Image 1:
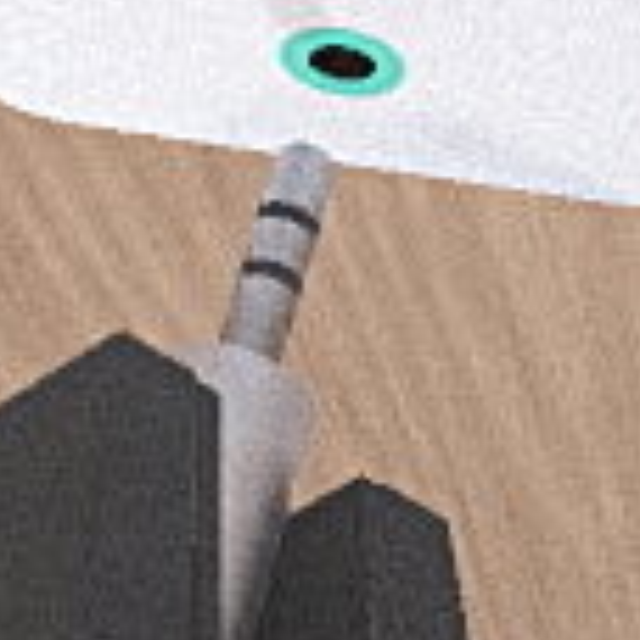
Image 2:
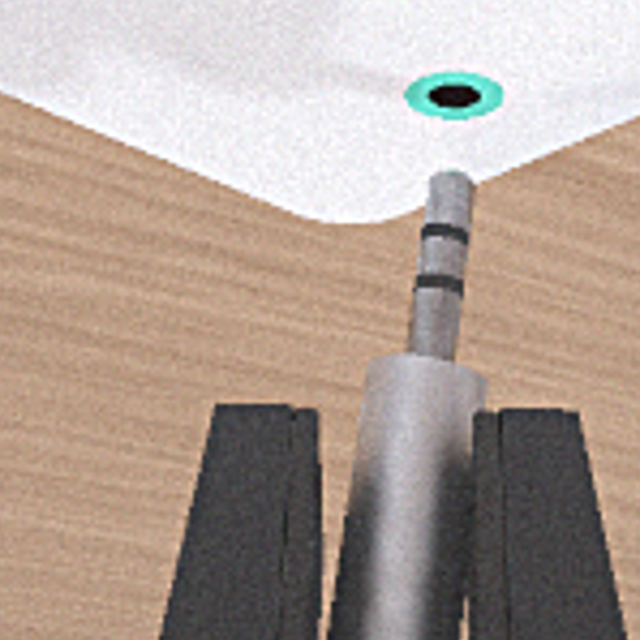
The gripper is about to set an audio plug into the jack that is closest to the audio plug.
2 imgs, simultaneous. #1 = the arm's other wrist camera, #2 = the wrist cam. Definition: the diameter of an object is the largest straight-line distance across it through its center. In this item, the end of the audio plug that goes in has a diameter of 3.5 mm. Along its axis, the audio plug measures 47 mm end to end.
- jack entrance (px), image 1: [341, 62]
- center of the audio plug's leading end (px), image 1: [308, 154]
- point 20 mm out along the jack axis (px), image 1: [294, 406]
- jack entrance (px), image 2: [454, 95]
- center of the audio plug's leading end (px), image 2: [453, 175]
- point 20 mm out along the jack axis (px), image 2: [458, 374]
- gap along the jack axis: 5.5 mm
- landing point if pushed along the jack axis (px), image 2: [452, 106]
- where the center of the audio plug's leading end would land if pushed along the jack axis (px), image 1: [321, 68]
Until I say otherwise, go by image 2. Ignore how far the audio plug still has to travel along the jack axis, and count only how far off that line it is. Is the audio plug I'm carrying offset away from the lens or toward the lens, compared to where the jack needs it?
It's offset away from the lens.
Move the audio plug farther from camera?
No
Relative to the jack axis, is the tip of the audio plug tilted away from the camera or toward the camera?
toward
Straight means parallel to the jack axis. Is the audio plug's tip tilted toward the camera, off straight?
Yes.
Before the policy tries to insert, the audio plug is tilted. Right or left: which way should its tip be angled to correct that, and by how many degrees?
Left, 8 degrees
